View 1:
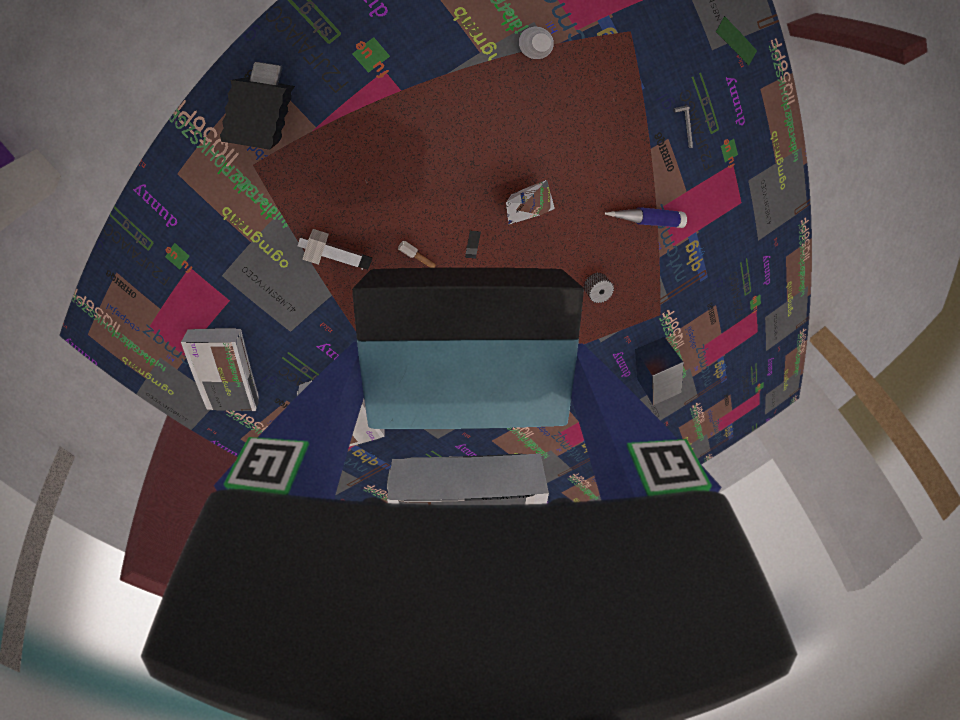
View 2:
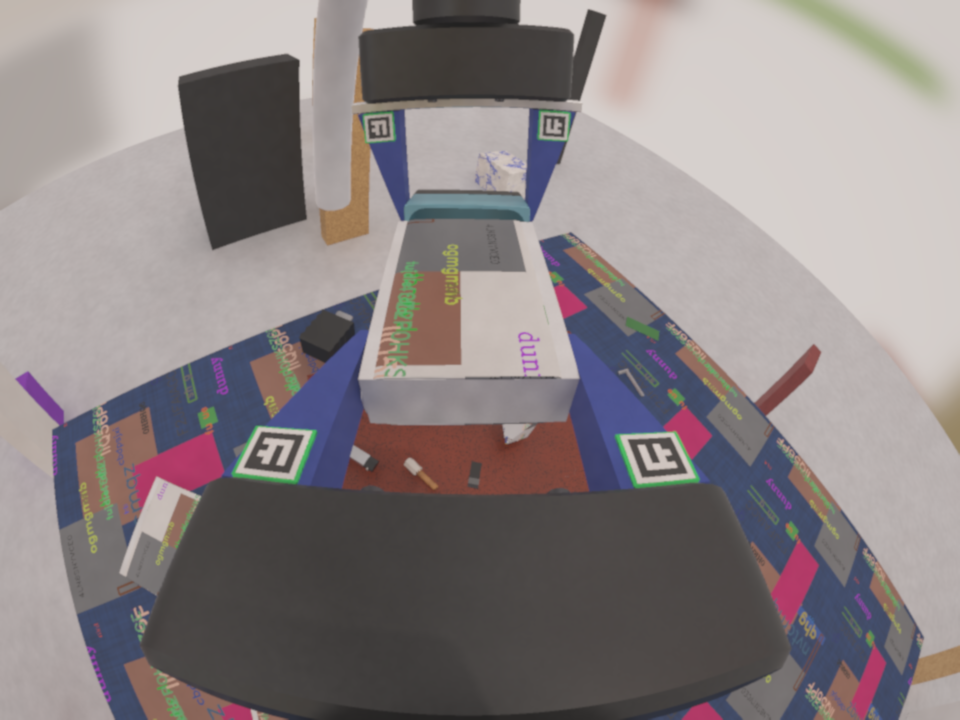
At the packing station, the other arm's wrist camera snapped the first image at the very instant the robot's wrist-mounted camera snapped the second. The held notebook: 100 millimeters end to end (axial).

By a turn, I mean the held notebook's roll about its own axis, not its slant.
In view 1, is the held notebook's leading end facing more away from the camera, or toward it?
toward
